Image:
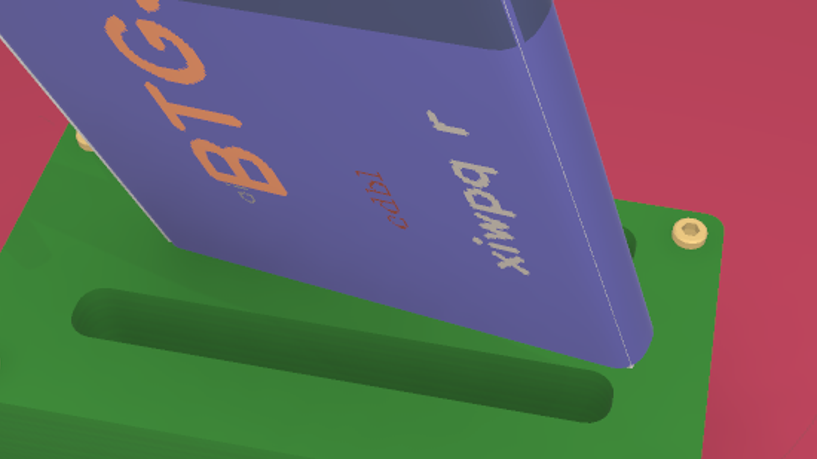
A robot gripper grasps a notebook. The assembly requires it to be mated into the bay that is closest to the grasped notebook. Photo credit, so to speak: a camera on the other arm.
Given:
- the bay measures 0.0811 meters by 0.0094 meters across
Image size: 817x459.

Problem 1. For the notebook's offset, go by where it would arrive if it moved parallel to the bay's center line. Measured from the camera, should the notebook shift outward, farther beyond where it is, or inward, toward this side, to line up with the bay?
Inward
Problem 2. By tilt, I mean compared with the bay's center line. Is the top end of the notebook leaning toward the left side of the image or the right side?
Left side
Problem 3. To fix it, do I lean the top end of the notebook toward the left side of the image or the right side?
Right side
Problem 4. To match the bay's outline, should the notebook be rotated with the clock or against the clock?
against
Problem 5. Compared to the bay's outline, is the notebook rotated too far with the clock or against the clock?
with
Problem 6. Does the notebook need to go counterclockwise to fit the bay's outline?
Yes
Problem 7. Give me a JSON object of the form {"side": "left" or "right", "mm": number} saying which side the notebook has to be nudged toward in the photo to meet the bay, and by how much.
{"side": "left", "mm": 8}
